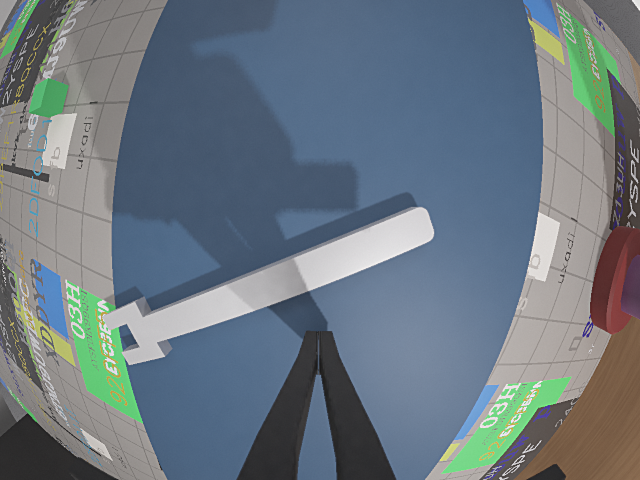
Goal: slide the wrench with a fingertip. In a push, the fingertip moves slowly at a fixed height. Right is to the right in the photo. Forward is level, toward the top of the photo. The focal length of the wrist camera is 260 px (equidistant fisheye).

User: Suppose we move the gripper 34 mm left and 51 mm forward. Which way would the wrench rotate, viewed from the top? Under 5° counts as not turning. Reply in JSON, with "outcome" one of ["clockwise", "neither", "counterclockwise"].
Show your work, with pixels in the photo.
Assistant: The push goes from (318, 340) to (238, 230).
In the photo, it goes mostly up.
The center of mass is at (221, 302).
The push's line passes right of the center of mass.
Pushing up, right of the center of mass, turns it counterclockwise.
Answer: {"outcome": "counterclockwise"}
